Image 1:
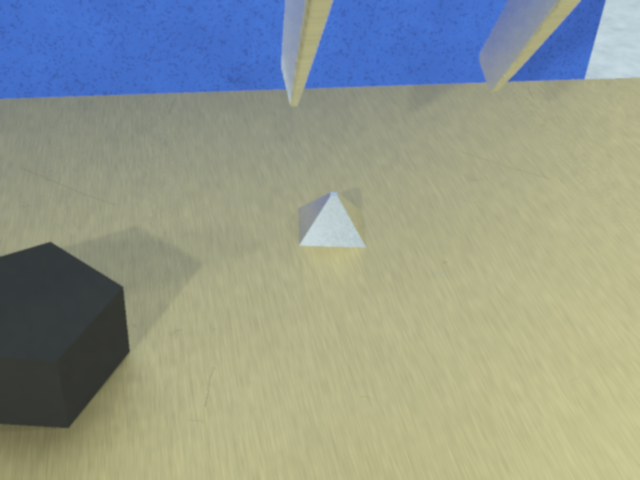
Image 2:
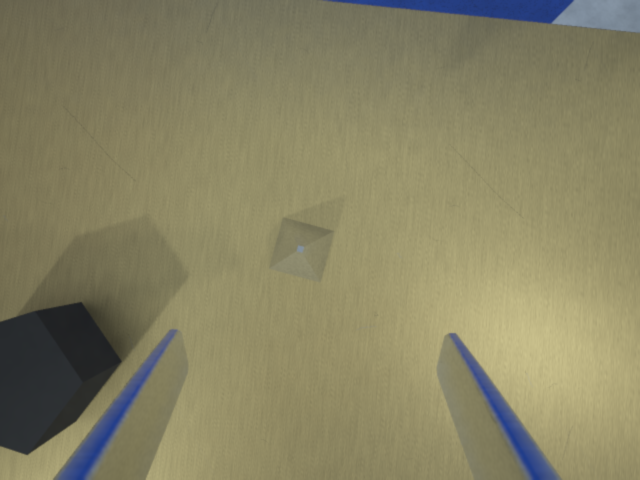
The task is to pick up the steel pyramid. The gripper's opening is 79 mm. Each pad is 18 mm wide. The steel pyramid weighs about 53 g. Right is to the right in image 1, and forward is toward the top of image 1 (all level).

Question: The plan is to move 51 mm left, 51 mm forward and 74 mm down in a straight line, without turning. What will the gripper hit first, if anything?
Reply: Nothing
